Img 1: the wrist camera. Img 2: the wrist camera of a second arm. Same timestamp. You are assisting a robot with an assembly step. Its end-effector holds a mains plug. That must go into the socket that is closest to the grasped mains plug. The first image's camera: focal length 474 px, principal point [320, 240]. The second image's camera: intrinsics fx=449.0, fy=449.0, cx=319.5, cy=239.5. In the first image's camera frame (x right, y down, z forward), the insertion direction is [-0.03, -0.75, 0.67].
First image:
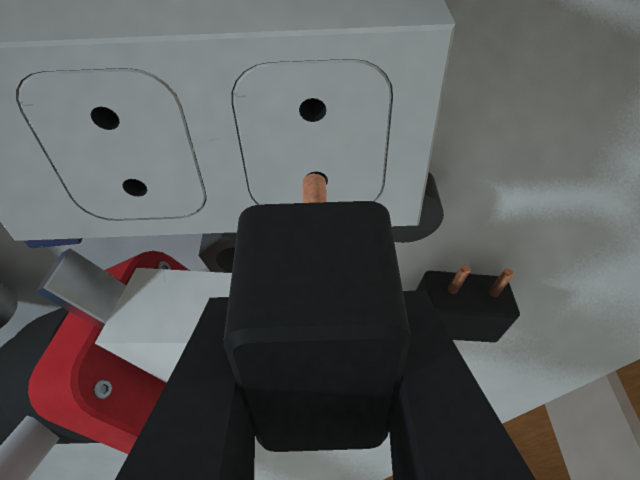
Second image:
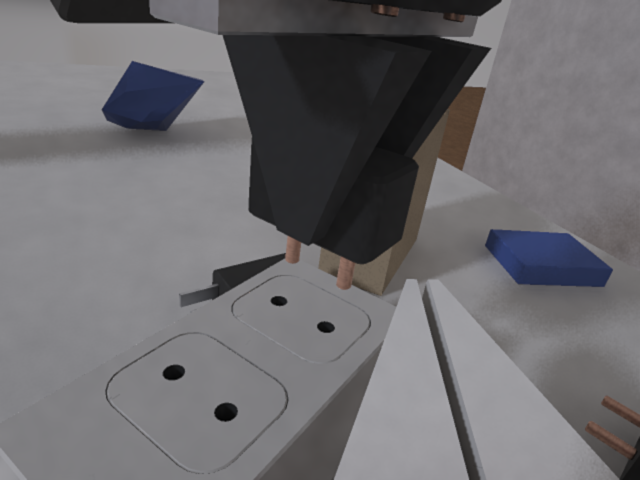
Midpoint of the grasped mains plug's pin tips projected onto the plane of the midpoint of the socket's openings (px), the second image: [310, 319]
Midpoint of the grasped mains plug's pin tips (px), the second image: [316, 273]
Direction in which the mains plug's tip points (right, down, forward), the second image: [-0.12, 0.87, 0.48]

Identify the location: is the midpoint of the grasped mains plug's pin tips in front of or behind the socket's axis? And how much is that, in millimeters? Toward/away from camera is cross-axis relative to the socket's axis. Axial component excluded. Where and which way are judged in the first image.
Behind, 3.7 mm

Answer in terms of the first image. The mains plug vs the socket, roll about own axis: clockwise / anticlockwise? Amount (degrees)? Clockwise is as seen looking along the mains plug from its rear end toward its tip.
0°
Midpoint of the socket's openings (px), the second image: [301, 313]
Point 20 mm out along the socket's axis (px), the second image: [308, 260]
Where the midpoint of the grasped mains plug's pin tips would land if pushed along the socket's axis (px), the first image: [314, 161]
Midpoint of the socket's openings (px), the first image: [314, 147]

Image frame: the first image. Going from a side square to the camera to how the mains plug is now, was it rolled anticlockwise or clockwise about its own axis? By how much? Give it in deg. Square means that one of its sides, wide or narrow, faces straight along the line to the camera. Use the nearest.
Anticlockwise, 1°
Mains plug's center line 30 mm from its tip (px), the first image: [319, 351]
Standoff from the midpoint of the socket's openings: 17.5 mm
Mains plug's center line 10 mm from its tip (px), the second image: [321, 244]
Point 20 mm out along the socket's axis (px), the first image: [316, 212]
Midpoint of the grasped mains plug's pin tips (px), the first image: [315, 216]
